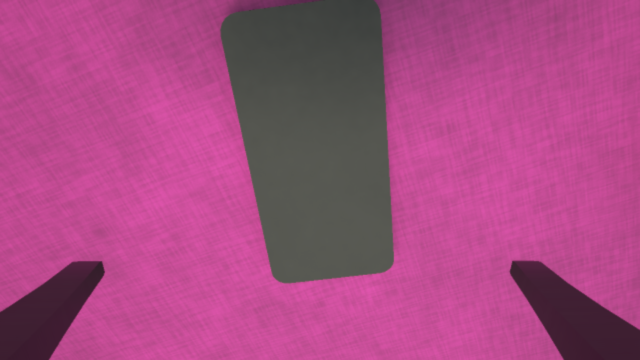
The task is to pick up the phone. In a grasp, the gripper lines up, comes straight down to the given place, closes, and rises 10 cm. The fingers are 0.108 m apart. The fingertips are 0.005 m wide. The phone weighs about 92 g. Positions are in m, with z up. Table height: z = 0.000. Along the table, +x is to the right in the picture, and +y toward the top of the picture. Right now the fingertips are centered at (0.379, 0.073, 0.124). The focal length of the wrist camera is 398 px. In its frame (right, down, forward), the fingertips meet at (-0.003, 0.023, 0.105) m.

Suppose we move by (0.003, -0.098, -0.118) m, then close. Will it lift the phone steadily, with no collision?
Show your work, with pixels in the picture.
Open fingertips: (231, 278) and (401, 278)
Their height above the table: 0.006 m
Way in: clear.
The fingers overlap it by 0.003 m from their tips.
They only catch its edge, so the first finger pushes it aside.
Answer: No
